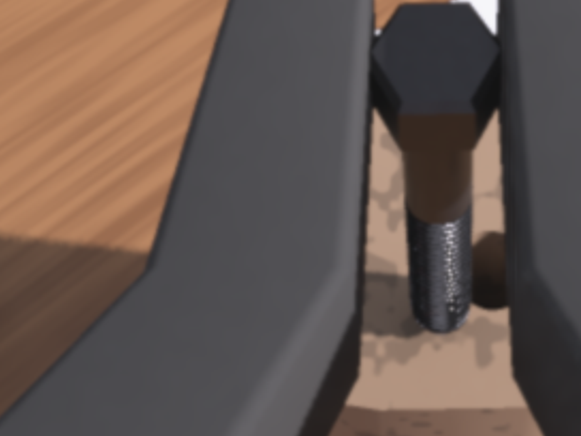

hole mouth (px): (491, 269)
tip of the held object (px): (440, 302)
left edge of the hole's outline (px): (453, 267)
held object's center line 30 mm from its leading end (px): (436, 85)
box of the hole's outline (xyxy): [453, 231, 530, 310]
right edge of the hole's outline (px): (530, 272)
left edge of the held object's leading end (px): (410, 300)
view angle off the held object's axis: 23.3°
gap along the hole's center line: 1.3 mm
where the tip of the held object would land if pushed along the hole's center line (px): (440, 309)
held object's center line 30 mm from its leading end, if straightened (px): (442, 86)
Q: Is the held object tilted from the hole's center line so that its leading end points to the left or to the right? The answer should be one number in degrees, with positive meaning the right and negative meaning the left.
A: 0.7
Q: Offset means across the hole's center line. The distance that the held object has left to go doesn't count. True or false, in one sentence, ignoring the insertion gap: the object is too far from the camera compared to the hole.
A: False, it is not too far from the camera.
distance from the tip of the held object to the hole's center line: 5.3 mm
